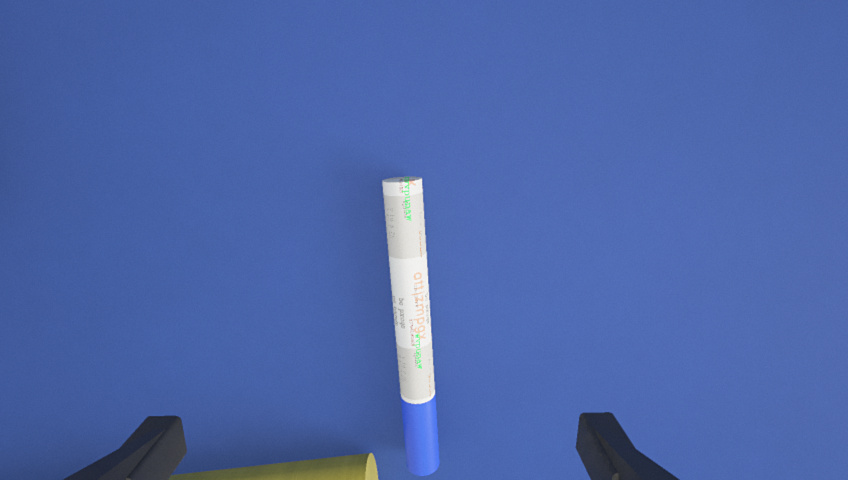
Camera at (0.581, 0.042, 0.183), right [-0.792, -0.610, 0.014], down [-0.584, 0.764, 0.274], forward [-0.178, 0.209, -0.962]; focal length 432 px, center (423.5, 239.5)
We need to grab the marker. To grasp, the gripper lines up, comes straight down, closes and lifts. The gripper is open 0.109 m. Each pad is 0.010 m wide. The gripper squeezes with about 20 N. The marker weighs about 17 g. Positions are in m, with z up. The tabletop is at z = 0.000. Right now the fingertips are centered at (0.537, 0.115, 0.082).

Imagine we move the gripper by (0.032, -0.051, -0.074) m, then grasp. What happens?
It's held firmly, and lifts cleanly.

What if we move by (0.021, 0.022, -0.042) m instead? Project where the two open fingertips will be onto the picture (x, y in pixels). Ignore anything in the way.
(164, 365) and (457, 363)

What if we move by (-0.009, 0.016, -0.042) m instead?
(241, 396) and (525, 394)

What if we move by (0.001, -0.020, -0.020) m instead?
(248, 345) and (595, 343)
